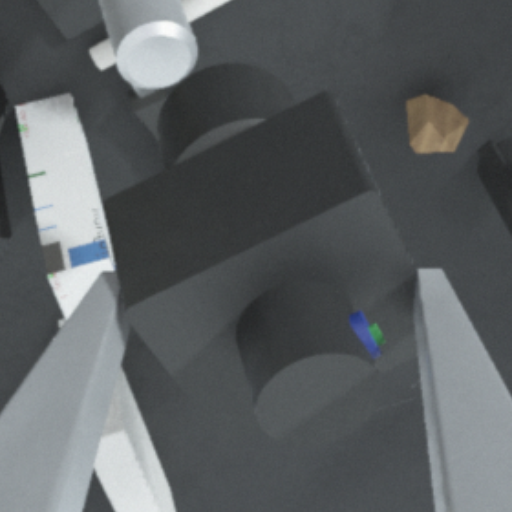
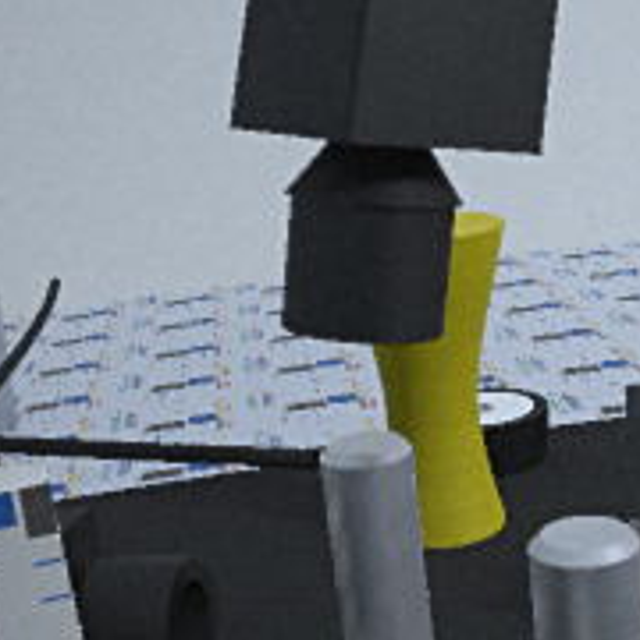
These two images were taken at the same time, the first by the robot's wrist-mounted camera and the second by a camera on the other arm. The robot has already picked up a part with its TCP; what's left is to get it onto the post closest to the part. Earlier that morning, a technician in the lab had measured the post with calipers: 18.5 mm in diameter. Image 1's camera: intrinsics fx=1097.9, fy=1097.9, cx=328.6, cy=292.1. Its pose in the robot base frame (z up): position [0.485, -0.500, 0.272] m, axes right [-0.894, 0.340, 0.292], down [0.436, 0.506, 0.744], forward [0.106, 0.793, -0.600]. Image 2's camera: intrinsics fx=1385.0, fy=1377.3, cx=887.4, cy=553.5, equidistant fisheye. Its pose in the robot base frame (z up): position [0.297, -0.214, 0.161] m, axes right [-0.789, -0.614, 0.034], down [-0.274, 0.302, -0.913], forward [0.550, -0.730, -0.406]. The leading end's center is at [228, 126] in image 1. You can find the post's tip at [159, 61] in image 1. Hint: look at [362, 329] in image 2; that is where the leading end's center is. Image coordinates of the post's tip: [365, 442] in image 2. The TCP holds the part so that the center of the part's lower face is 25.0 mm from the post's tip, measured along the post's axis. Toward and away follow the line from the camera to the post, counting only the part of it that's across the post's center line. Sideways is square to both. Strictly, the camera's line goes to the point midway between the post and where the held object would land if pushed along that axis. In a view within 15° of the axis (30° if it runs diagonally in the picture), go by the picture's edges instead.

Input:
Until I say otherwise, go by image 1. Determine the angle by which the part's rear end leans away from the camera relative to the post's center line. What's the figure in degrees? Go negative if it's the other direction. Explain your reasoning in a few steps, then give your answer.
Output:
If it were straight, the part would be seen about 43° from end-on
It's seen about 33° from end-on
Its rear end leans 43 - 33 = 10° toward the camera, so its leading end points away from the camera
Answer: -10
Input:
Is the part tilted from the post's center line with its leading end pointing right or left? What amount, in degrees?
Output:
1 degree right
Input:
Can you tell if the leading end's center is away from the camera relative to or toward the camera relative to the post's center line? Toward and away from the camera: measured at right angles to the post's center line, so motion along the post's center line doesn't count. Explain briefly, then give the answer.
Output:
Image 1: leading end at [228, 126], post at [159, 61]
Image 2: leading end at [362, 329], post at [365, 442]
Let g be the gap along the axis, d the offset away from image 1's camera, and s the offset to the right in image 1
s ≈ 9.7 mm
In image 1 it looks 16.9 mm out along the axis: 0.63 g + 0.78 d - 0.02 s = 16.9
In image 2 it looks 20.6 mm out along the axis: 0.95 g - 0.1 d - 0.3 s = 20.6
Solving: g = 24.9 mm, d = 1.8 mm
Answer: away
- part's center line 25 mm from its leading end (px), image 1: [250, 193]
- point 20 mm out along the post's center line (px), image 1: [177, 119]
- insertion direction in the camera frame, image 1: [-0.29, -0.74, 0.60]
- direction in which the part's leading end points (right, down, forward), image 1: [-0.24, -0.64, 0.73]
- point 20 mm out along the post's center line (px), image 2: [356, 343]
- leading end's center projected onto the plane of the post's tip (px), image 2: [374, 457]
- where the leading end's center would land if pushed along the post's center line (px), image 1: [202, 54]
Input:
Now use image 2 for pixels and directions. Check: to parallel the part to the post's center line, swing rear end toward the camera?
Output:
yes
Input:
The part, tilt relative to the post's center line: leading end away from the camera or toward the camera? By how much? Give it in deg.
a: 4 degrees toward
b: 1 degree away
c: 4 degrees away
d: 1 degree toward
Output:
a
